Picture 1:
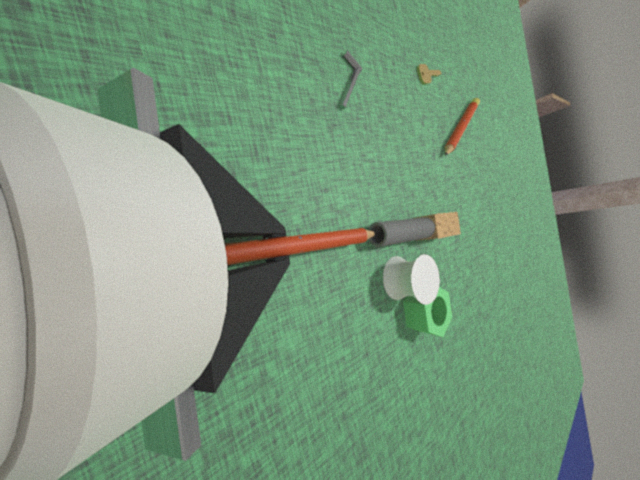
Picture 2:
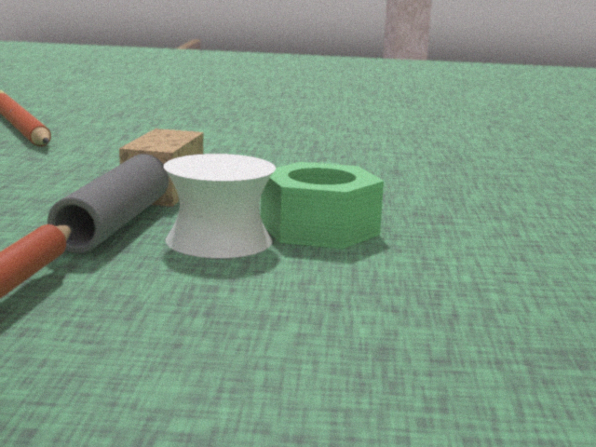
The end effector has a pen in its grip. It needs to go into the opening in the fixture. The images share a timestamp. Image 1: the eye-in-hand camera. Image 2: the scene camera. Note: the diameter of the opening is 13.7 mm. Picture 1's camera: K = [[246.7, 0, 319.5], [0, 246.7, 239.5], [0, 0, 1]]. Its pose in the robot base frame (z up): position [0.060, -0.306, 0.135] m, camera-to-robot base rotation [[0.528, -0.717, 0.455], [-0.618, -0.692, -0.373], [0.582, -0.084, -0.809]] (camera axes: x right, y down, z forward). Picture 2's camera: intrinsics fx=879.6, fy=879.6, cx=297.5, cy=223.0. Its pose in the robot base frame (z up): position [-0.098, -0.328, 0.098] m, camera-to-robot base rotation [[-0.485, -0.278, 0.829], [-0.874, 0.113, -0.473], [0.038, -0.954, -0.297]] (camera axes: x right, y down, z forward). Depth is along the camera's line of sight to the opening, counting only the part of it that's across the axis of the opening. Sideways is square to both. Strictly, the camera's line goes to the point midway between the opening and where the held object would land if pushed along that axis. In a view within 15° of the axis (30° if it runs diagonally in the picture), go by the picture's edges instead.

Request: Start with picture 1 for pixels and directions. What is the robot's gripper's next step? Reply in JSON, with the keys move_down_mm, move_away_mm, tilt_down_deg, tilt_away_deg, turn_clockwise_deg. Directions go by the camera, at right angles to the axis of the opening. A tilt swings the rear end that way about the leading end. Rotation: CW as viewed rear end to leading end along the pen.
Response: {"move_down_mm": 1.0, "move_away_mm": -0.3, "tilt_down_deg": 0, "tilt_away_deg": 0, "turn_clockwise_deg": 0}
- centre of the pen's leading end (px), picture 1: [375, 233]
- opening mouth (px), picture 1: [376, 234]
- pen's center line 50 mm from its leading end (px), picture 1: [322, 240]
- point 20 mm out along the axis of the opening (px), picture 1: [357, 237]
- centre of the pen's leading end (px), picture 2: [70, 226]
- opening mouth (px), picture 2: [73, 226]
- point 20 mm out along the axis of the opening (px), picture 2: [45, 245]
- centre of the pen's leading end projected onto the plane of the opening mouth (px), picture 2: [71, 226]
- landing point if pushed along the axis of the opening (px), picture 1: [376, 233]
